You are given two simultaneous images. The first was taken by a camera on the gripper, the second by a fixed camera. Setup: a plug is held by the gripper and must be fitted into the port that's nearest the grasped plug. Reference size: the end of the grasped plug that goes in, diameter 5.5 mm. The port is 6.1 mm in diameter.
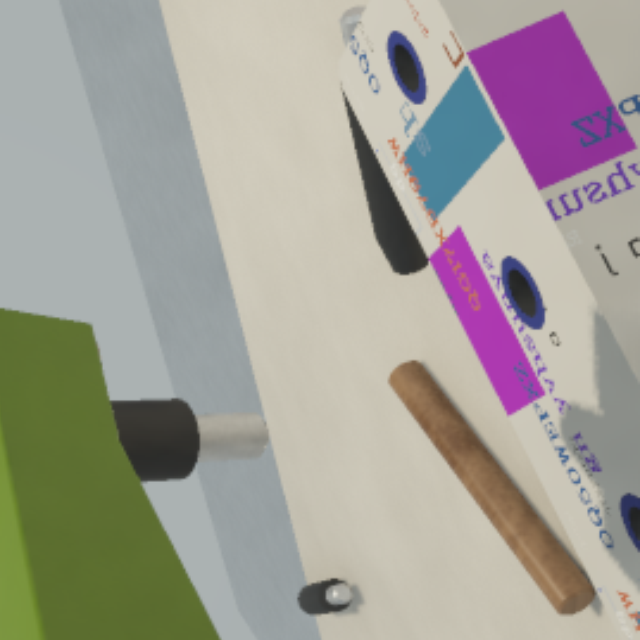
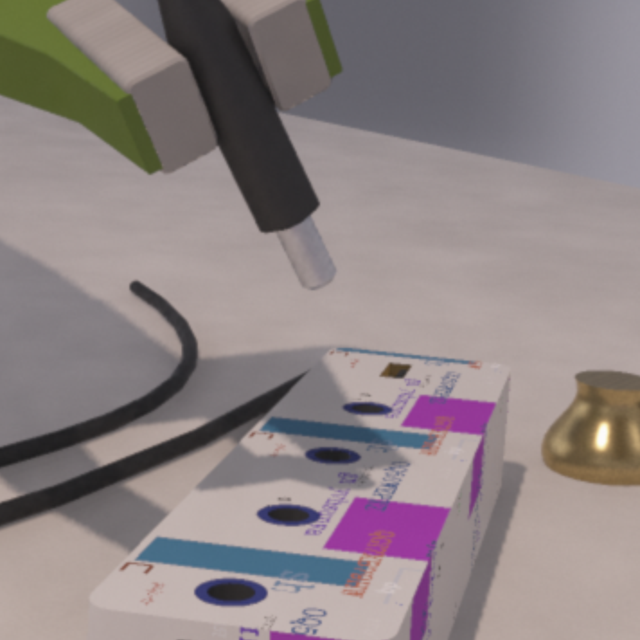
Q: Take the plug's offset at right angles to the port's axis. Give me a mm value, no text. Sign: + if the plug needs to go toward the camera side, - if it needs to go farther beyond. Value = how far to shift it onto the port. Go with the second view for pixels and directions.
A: 2.4
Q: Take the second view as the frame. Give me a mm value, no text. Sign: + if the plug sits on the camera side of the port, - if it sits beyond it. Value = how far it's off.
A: -2.4
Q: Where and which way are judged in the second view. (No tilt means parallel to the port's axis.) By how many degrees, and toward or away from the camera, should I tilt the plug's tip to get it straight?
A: 10.7 degrees, toward the camera.
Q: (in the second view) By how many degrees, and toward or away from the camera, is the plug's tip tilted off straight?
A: 10.7 degrees, away from the camera.
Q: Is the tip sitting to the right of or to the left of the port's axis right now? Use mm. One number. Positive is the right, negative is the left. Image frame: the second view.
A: 2.7
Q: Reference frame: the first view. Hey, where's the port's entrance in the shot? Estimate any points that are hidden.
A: (522, 293)
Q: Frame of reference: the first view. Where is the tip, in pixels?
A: (259, 435)
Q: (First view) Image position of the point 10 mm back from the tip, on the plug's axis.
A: (185, 438)
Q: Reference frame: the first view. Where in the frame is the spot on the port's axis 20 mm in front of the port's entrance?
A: (363, 361)
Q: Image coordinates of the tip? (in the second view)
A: (321, 282)
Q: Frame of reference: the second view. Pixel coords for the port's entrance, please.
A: (288, 515)
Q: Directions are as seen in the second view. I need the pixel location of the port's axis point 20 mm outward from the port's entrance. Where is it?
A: (296, 381)
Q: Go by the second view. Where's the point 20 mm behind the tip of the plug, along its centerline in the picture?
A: (262, 159)
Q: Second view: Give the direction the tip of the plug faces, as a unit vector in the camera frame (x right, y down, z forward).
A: [0.38, 0.85, 0.36]
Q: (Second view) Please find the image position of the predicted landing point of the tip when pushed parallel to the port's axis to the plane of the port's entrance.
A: (307, 510)
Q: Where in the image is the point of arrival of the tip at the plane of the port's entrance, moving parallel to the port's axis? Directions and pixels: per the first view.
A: (528, 320)
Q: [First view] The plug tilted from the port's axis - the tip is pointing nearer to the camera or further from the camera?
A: further
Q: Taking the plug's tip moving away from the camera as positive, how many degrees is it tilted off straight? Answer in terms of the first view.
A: 23.8°
